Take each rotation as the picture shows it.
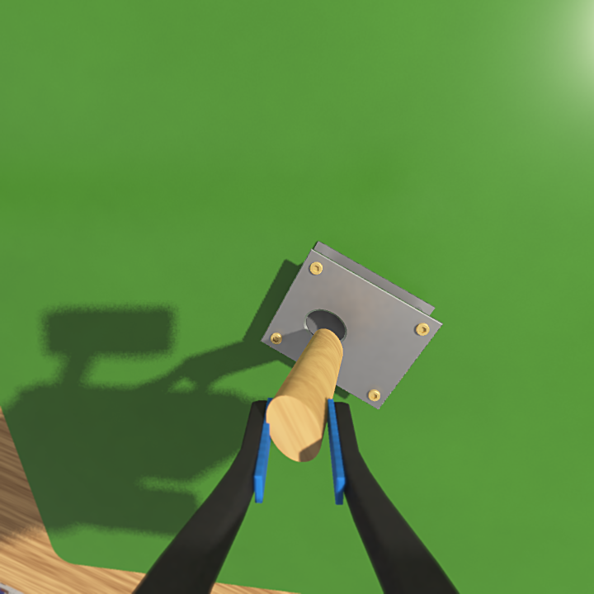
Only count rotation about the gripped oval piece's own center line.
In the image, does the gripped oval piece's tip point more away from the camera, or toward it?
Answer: away
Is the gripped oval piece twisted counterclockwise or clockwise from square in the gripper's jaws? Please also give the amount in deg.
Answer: counterclockwise, 27°
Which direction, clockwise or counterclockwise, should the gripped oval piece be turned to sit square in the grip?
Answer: clockwise
